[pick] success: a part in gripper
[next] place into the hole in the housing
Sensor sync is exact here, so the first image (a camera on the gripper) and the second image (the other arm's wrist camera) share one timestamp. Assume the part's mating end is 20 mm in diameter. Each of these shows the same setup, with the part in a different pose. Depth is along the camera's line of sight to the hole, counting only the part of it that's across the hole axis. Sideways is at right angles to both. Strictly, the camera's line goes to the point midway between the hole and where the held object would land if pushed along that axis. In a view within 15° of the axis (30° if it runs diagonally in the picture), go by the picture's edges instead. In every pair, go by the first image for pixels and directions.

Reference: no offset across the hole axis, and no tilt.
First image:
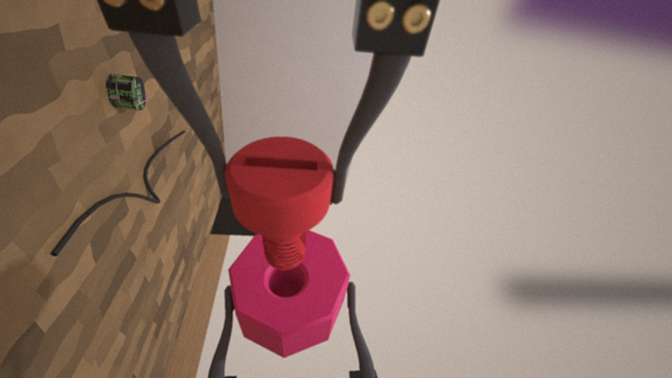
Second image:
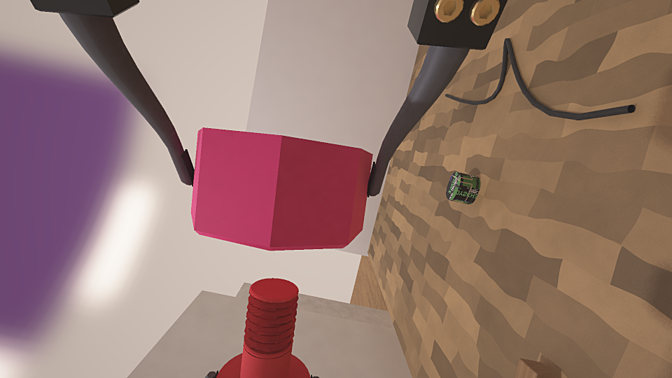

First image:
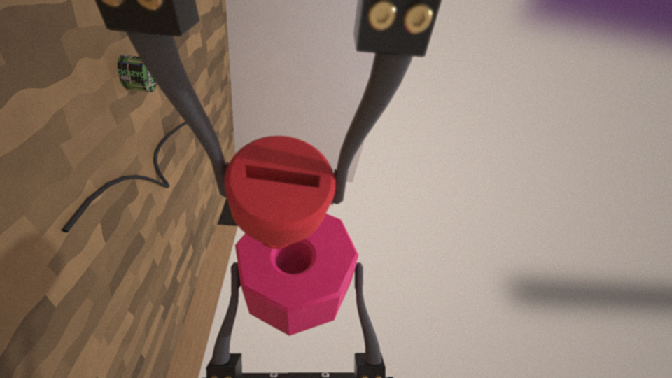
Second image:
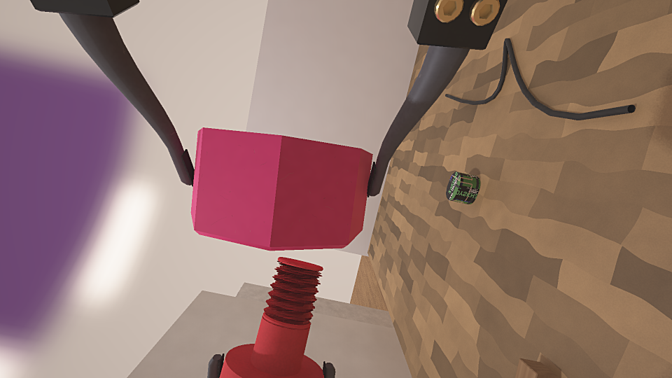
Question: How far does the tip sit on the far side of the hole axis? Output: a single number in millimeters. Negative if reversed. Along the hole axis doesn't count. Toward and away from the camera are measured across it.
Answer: 6
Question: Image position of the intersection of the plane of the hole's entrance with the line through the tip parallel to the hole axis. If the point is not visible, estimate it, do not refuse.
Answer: (277, 246)
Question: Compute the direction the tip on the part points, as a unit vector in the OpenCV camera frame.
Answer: [-0.20, 0.47, 0.86]
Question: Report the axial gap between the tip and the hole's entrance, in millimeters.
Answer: 14 mm

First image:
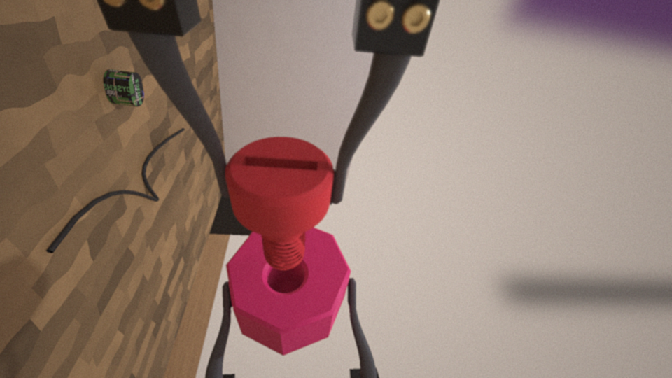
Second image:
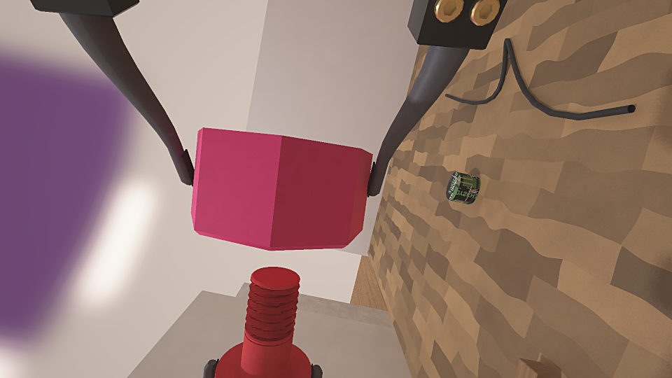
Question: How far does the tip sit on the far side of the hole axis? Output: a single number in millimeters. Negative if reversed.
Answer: 0
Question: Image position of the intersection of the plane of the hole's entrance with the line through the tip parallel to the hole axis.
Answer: (285, 273)
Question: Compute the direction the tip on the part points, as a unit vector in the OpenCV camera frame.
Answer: [-0.08, 0.72, 0.69]
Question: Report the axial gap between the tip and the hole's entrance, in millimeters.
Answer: 19 mm

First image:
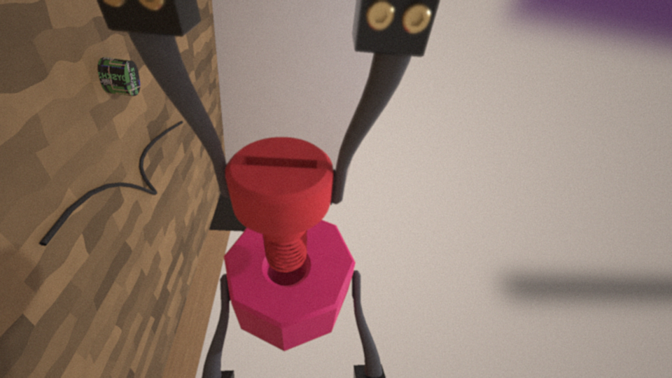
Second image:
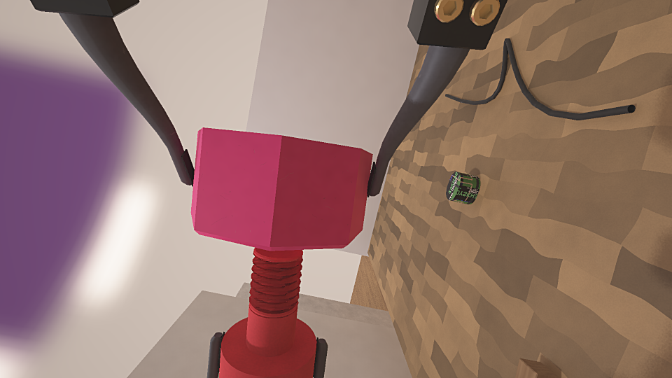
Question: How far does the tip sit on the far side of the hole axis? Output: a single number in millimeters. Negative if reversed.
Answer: 0
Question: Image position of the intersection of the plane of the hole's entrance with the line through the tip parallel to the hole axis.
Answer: (287, 264)
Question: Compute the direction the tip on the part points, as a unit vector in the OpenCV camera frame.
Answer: [-0.06, 0.74, 0.67]
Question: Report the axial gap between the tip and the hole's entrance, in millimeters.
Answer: 9 mm

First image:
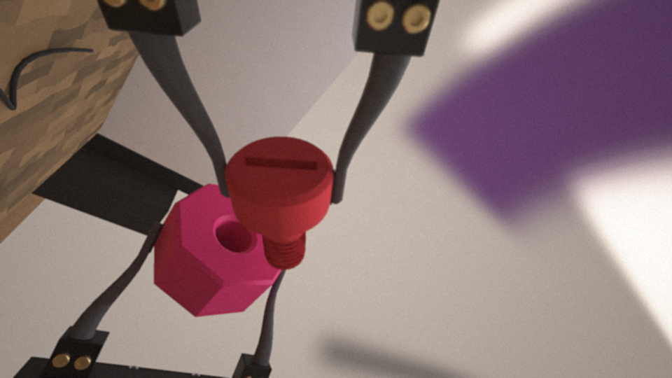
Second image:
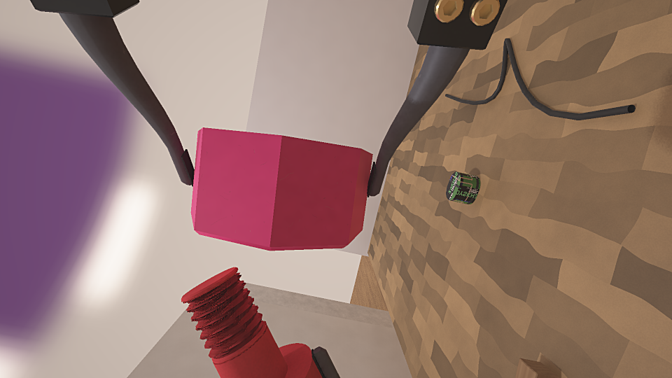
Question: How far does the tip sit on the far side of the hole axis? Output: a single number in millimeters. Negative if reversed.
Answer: -5
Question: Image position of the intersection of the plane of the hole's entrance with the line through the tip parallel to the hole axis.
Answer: (267, 270)
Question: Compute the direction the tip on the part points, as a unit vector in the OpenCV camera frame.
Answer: [-0.08, 0.72, 0.69]
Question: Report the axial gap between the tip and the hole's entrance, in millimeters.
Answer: 17 mm

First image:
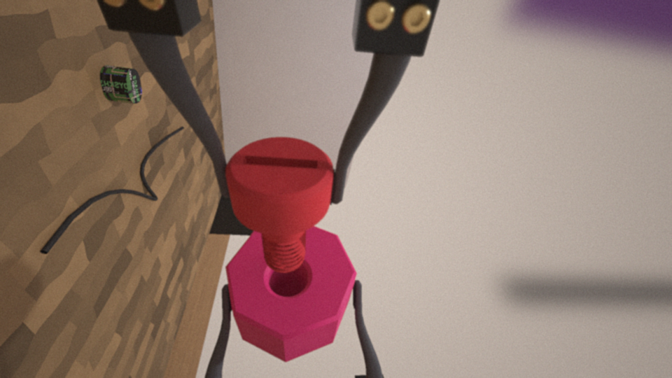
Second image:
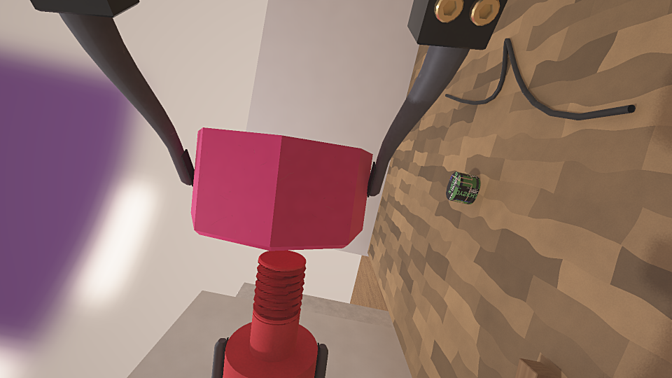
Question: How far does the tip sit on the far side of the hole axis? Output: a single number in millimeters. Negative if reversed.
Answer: 3
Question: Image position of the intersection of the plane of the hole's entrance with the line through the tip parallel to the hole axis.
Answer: (285, 269)
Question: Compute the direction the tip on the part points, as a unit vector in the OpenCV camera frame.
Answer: [-0.08, 0.75, 0.66]
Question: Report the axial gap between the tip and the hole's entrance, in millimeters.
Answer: 13 mm
